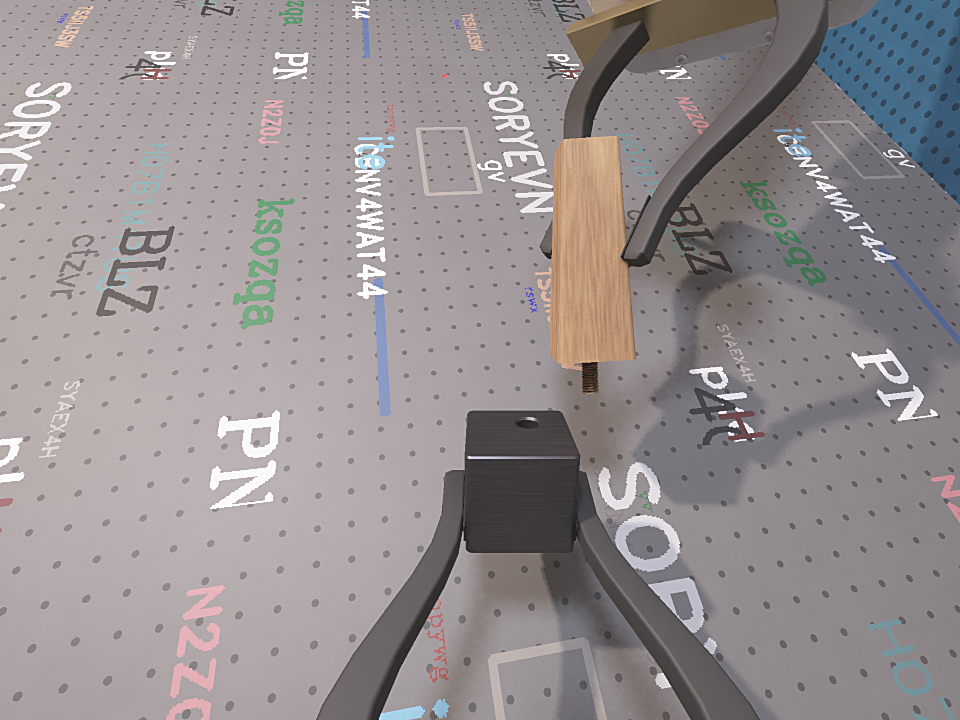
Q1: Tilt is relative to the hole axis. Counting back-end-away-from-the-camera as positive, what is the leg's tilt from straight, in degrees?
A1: 8 degrees
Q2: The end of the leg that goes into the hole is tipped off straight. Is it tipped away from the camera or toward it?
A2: toward
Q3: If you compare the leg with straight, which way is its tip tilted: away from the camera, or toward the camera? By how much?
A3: Toward the camera, 8 degrees
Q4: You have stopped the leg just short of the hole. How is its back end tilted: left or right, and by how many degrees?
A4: Left, 5°
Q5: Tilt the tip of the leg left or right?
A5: Left
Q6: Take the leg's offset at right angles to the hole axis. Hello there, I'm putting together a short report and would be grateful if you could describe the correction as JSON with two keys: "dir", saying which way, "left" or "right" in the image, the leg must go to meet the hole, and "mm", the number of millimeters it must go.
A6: {"dir": "left", "mm": 20.0}
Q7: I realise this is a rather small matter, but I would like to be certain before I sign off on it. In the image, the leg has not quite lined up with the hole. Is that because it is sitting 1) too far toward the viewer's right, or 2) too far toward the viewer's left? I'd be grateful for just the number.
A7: 1
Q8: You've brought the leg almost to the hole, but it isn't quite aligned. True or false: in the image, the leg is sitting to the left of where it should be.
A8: False
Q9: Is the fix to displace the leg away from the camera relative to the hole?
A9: No
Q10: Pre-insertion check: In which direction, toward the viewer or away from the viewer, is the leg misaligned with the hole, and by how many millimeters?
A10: Away from the viewer, 25.3 mm
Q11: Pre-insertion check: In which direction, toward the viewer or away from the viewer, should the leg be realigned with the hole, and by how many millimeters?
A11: Toward the viewer, 25.3 mm
